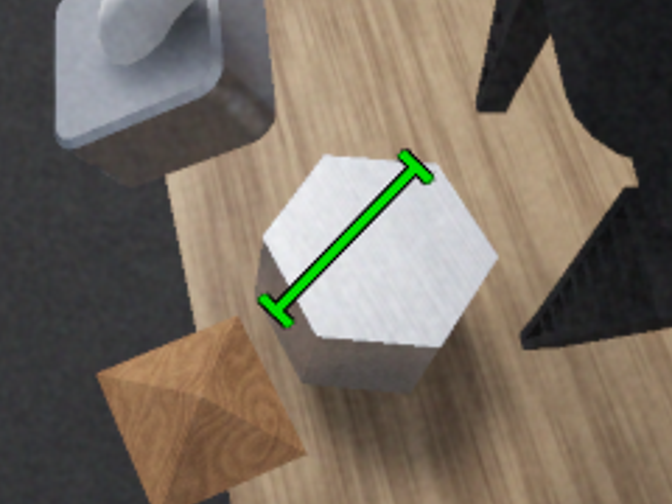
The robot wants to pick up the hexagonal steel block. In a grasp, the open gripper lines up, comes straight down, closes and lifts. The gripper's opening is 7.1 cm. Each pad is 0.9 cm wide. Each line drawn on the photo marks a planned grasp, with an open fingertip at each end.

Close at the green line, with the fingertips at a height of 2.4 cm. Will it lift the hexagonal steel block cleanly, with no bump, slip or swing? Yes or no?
No
